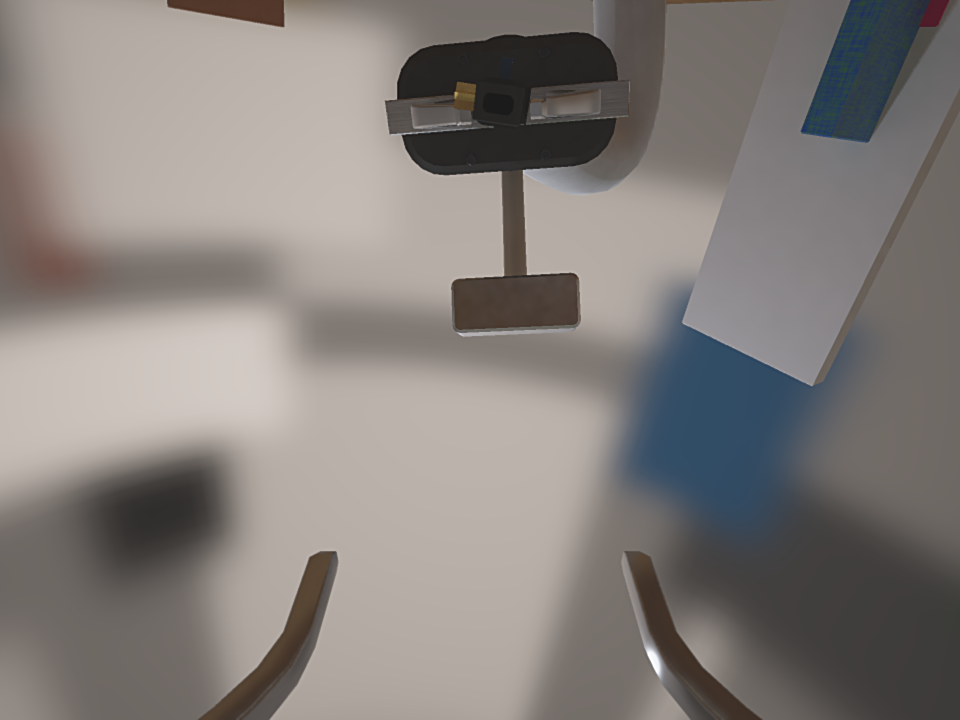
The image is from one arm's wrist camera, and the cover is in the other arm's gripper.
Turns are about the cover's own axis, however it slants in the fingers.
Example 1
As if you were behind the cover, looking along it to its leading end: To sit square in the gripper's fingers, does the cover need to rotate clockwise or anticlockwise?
Clockwise
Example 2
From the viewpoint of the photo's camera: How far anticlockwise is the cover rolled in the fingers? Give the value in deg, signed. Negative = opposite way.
-11.7
